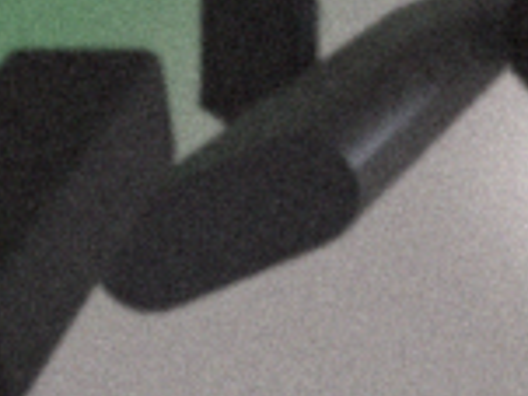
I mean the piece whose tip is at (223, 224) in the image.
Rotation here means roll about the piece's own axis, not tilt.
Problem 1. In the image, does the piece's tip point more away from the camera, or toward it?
Toward
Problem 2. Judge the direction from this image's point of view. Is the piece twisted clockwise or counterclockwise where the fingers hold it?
Counterclockwise
